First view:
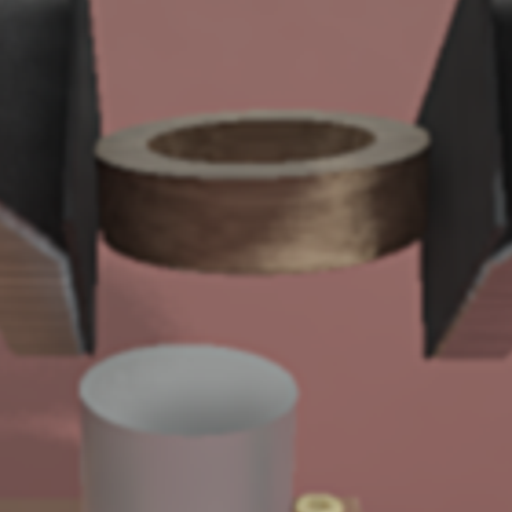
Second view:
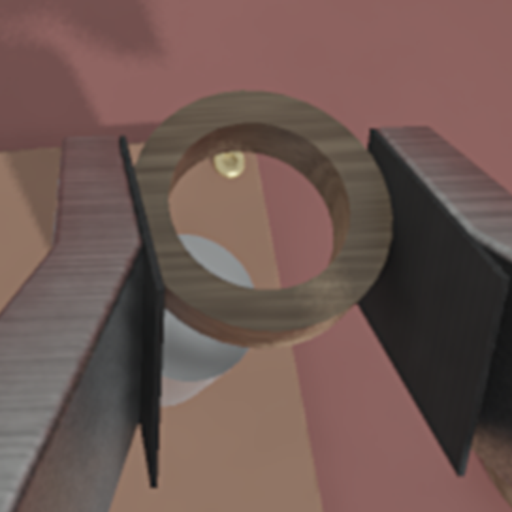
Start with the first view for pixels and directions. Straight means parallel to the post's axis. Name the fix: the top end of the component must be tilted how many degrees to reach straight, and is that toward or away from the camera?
3.9 degrees toward the camera
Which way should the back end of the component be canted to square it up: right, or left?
It should be canted right.
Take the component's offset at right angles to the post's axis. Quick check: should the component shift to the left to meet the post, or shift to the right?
It should shift to the left.
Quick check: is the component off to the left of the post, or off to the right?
It's off to the right.
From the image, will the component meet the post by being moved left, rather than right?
Yes
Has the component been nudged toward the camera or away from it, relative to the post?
Away from it
